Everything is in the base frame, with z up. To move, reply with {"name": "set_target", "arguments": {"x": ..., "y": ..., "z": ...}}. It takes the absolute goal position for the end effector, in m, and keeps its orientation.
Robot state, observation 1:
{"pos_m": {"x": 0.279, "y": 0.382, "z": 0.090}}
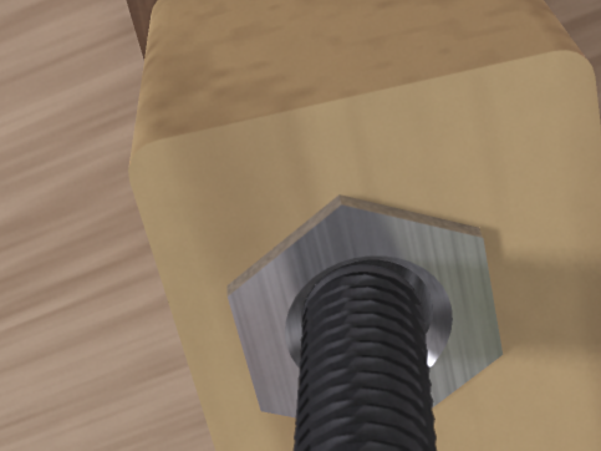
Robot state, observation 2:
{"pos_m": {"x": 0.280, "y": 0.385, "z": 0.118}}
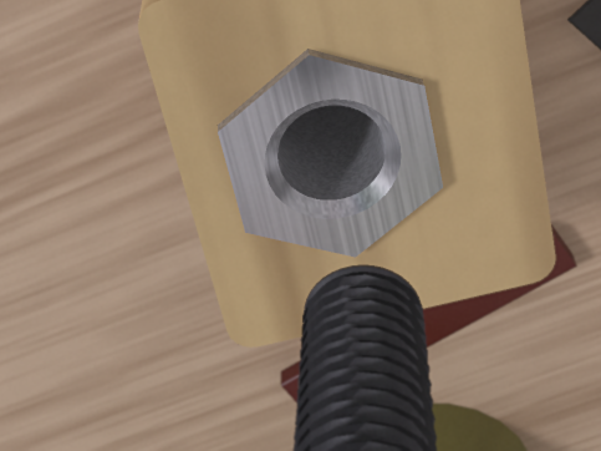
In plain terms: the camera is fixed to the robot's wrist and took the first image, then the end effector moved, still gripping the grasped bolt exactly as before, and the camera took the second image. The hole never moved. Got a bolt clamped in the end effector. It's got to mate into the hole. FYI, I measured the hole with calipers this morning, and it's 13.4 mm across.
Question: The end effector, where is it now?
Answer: {"x": 0.280, "y": 0.385, "z": 0.118}
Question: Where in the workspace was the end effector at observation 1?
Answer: {"x": 0.279, "y": 0.382, "z": 0.090}
